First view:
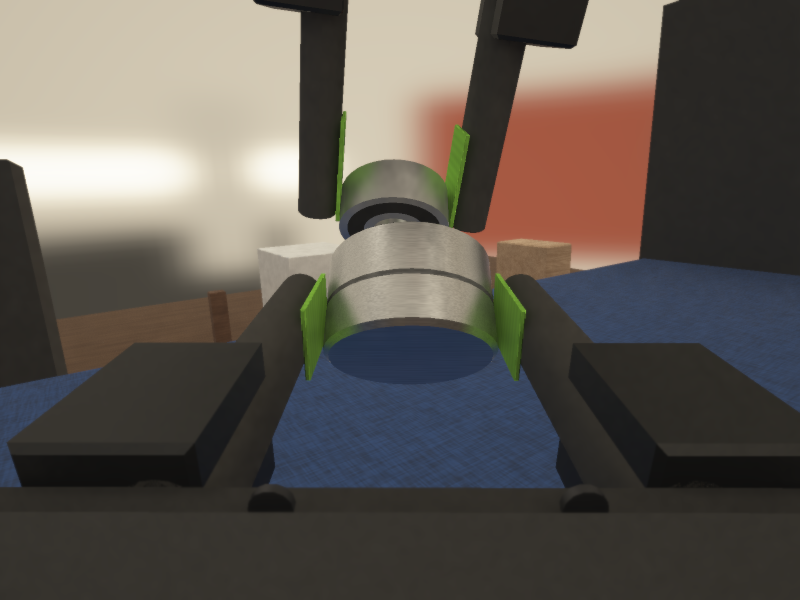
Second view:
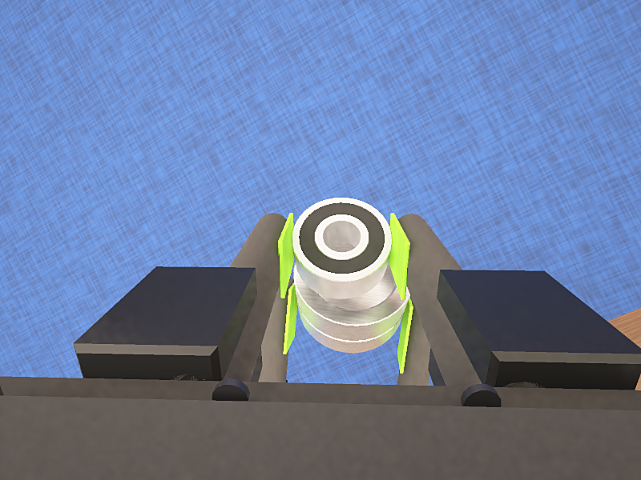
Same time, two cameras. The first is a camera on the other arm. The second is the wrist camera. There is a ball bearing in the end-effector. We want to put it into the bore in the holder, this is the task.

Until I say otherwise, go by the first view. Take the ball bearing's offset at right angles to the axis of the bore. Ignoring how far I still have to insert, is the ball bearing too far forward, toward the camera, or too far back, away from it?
It's too far forward.
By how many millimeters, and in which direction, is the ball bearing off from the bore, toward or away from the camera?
3.2 mm toward the camera
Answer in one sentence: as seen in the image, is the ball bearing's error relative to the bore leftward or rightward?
Its error is leftward.
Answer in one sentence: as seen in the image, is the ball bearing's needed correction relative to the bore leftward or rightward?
Its needed correction is rightward.
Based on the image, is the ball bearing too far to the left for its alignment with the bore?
Yes
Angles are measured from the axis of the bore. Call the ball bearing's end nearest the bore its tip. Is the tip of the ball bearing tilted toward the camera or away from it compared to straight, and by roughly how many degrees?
Away from the camera, 4°
